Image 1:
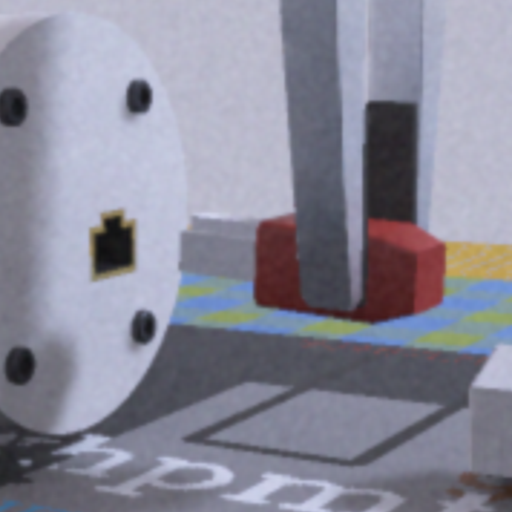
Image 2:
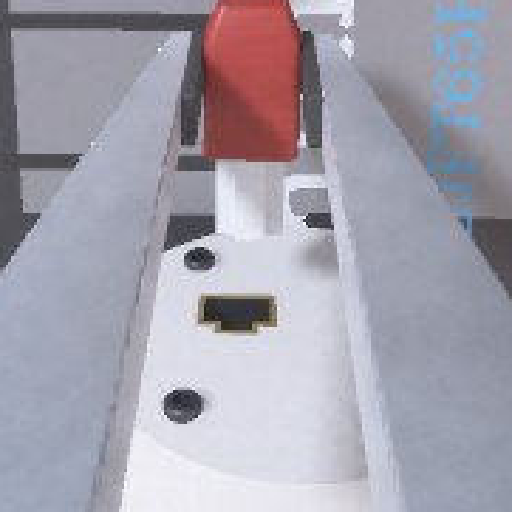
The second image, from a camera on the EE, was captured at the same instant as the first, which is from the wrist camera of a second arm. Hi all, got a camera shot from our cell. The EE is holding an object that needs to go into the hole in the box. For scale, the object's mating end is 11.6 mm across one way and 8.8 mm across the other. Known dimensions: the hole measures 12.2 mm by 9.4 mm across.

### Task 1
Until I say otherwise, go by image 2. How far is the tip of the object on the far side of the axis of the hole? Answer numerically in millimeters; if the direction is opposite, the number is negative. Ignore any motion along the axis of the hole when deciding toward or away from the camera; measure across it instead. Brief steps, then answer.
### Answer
Image 2: leading end at (249, 226), hole at (237, 310)
Image 1: leading end at (197, 246), hole at (113, 249)
Let g be the gap along the axis, d the offset away from image 2's camera, and s the offset to the right in image 2
s ≈ 2.1 mm
In image 2 it looks 13.8 mm out along the axis: 0.82 g + 0.57 d = 13.8
In image 1 it looks -1.6 mm across the axis (down is positive): 0.98 d + 0.18 s = -1.6
Solving: g = 18.2 mm, d = -2.0 mm
So: -2.0
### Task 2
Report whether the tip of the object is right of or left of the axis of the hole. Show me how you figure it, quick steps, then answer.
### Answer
Leading end at (249, 226), hole at (237, 310)
Gap along the axis ≈ 18.1 mm
Pushed straight in, it lands at (248, 316)
Its miss has a component of 11.4 px right
Scale that way ≈ 5.47 px/mm
Offset = 11.4 / 5.47 = 2.1 mm
So: right
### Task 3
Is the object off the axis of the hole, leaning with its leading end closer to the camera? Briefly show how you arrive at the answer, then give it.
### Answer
Leading end at (249, 226)
30 mm back along its center line: (252, 63)
If it were straight, that would be at (251, 67)
The difference has a component of 3.8 px farther from the camera
At about 2.16 px/mm, that's 3.8 / 2.16 = 1.8 mm
Its back end leans asin(1.8 / 30) = 3° that way, so its leading end points closer to the camera
So: yes
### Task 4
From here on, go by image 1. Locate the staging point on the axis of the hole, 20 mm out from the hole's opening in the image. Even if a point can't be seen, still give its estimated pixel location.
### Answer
(213, 257)
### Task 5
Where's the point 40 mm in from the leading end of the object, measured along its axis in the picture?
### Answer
(423, 277)
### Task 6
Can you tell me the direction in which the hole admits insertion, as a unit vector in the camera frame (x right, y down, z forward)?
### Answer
[-0.83, -0.06, 0.55]
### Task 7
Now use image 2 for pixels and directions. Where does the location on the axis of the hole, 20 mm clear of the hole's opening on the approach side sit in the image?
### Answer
(237, 211)
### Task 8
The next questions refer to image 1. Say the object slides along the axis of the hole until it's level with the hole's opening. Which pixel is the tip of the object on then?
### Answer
(106, 240)
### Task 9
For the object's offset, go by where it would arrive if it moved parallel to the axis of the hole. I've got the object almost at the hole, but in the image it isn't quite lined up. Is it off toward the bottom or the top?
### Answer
top
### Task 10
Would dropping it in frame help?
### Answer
Yes
